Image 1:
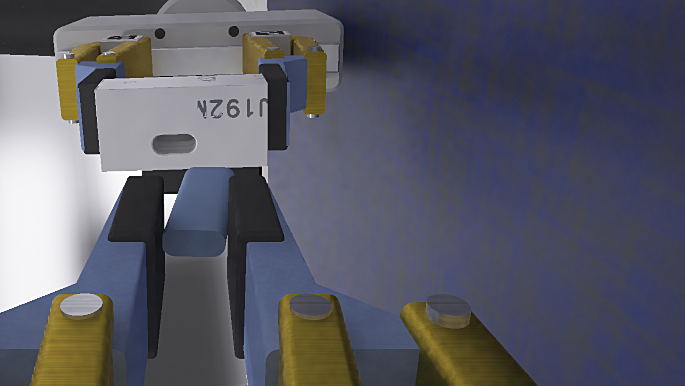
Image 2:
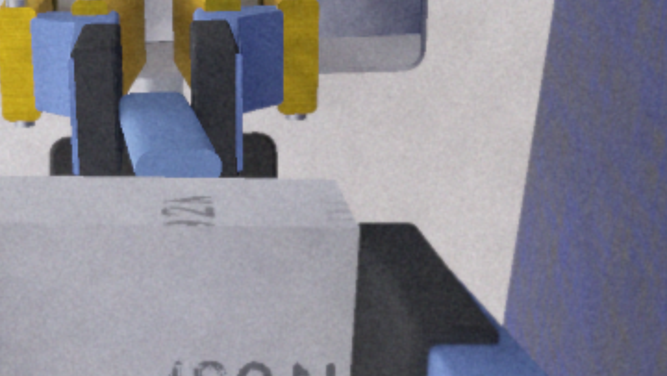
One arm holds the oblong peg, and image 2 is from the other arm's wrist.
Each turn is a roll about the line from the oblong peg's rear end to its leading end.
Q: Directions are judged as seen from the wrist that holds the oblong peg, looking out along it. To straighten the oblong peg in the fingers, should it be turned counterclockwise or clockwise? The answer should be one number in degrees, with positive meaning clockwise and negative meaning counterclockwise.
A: +2
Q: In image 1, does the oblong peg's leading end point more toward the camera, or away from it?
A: Away
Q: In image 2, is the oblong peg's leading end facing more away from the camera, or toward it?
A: Toward
